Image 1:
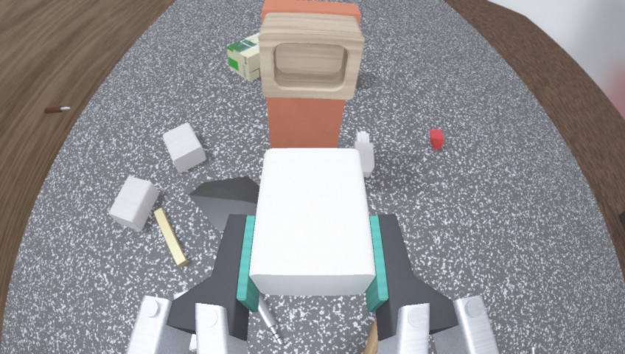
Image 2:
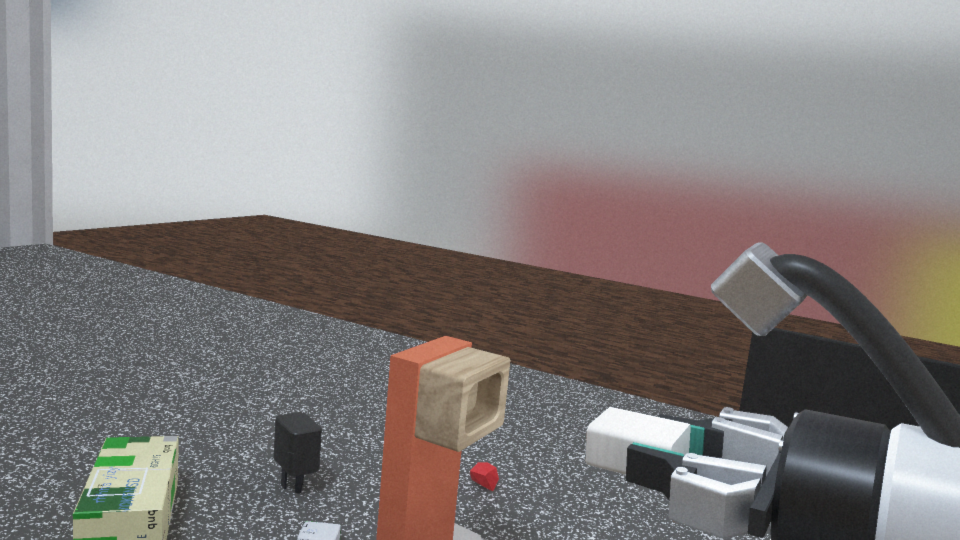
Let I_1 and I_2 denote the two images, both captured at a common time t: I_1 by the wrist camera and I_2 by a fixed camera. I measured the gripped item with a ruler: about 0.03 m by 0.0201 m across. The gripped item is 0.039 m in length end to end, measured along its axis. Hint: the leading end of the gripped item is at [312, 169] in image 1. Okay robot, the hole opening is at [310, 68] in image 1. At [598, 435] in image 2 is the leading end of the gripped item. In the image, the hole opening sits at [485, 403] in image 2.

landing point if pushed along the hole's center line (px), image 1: [310, 66]

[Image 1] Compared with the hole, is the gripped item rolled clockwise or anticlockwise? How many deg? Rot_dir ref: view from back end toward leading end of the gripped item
3° anticlockwise

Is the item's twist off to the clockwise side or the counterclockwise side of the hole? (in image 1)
counterclockwise
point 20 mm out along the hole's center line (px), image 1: [310, 92]
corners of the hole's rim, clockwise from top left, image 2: [469, 387], [504, 371], [499, 417], [465, 437]
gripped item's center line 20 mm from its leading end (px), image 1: [312, 221]

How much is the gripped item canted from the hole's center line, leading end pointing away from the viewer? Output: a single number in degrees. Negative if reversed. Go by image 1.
4
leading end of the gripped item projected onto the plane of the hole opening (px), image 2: [485, 401]

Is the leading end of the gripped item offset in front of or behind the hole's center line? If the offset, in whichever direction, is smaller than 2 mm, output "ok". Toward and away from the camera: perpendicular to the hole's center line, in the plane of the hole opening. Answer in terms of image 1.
ok

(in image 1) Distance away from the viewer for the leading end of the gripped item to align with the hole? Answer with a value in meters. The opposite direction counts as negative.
0.0008
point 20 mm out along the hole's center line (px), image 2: [519, 413]

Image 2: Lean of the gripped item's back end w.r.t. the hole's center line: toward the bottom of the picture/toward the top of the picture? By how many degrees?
3° up

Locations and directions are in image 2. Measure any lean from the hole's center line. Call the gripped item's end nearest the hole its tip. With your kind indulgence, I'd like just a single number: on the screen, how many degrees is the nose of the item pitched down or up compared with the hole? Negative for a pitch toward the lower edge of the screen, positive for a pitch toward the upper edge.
-3°
